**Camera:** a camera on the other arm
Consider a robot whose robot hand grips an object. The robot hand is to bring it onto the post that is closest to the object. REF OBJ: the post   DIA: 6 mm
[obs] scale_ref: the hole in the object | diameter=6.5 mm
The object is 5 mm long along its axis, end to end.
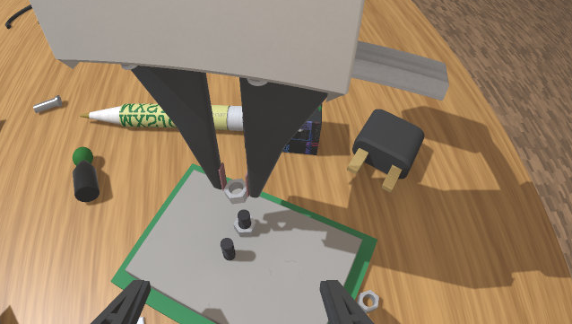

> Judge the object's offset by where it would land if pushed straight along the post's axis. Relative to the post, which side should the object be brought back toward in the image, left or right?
Right
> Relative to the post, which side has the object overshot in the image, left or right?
Left
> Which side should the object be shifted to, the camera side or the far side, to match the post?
The camera side, 4.0 mm.
